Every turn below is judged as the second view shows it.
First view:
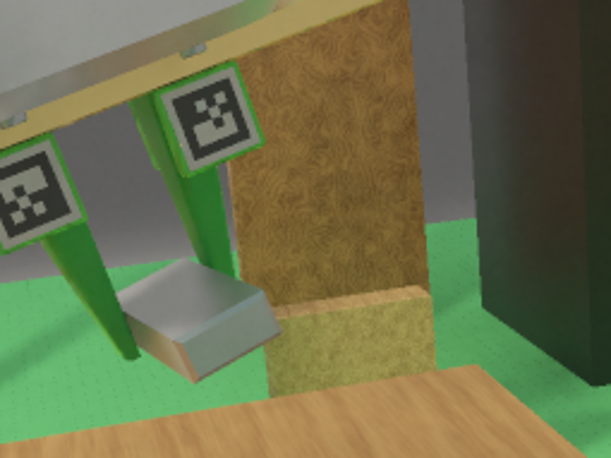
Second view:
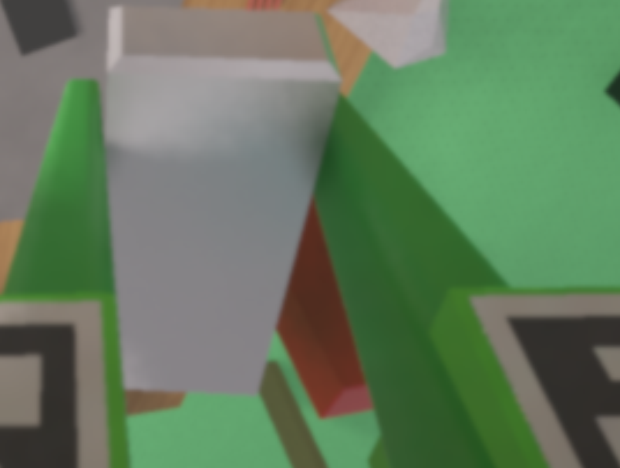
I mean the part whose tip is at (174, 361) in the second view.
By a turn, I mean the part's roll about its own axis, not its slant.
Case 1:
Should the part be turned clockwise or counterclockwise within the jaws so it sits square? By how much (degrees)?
Counterclockwise, 4 degrees
